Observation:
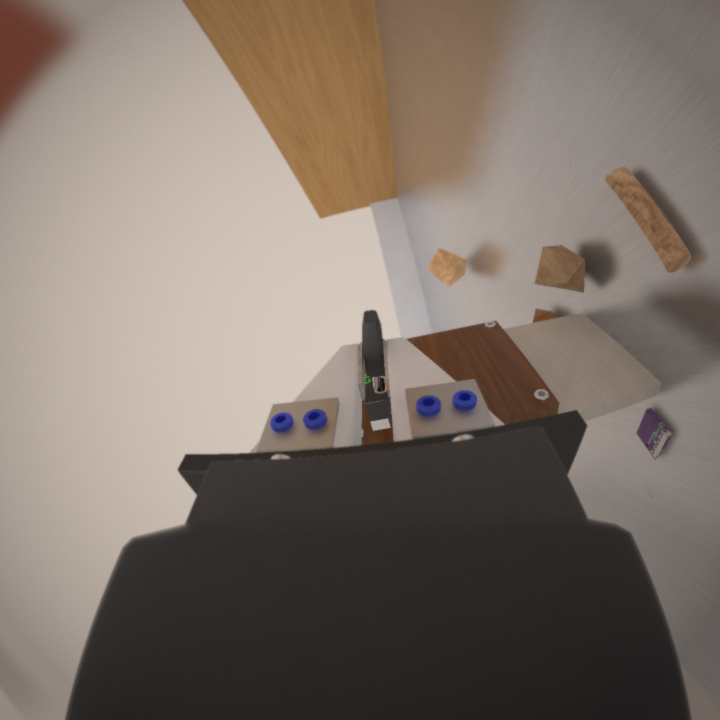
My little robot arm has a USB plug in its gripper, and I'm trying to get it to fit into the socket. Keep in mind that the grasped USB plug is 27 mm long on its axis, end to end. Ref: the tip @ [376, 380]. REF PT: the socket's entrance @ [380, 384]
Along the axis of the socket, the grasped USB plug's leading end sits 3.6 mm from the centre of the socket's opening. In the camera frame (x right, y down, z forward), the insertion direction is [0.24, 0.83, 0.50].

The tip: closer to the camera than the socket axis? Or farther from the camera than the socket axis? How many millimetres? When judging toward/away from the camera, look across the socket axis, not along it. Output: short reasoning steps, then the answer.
Tip at [376, 380], socket at [380, 384]
Gap along the axis ≈ 3.6 mm
Pushed straight in, it lands at [378, 388]
Its miss has a component of 3.3 px closer to the camera
Scale that way ≈ 1.59 px/mm
Offset = 3.3 / 1.59 = 2.1 mm
Answer: closer, 2.1 mm
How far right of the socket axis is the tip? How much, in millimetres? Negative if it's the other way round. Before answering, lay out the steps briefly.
Tip at [376, 380], socket at [380, 384]
Gap along the axis ≈ 3.6 mm
Pushed straight in, it lands at [378, 388]
Its miss has a component of 3.2 px left
Scale that way ≈ 2.72 px/mm
Offset = 3.2 / 2.72 = 1.2 mm
Answer: -1.2
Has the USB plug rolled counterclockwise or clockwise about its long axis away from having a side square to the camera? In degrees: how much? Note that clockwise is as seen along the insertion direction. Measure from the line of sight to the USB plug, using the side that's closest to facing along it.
clockwise, 1°
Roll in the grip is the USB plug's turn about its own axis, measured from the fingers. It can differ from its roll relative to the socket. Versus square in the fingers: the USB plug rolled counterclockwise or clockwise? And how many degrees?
0°
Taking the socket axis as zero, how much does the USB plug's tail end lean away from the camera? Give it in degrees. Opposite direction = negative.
-10
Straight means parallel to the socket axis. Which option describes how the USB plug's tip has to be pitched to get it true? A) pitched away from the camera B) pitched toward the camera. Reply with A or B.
B
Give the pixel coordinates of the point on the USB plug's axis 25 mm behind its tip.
[371, 322]
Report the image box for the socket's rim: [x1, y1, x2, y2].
[376, 377, 385, 391]
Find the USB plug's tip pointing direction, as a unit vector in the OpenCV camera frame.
[0.10, 0.76, 0.64]
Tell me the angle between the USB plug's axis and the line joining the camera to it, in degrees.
46°
